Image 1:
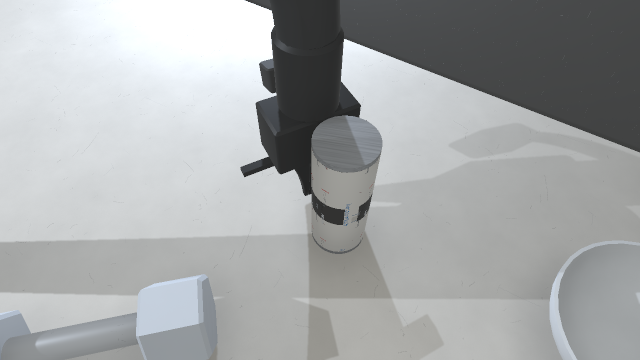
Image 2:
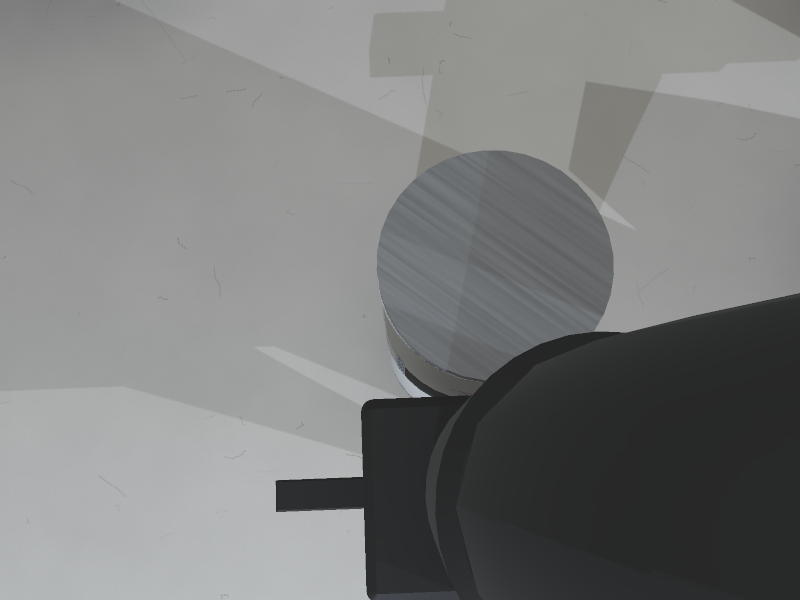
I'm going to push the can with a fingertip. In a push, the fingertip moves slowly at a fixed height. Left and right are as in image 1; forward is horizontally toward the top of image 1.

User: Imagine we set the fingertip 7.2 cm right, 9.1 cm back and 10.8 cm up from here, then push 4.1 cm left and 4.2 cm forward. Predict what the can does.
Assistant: It starts to tip over.

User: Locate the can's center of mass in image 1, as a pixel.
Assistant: (341, 192)
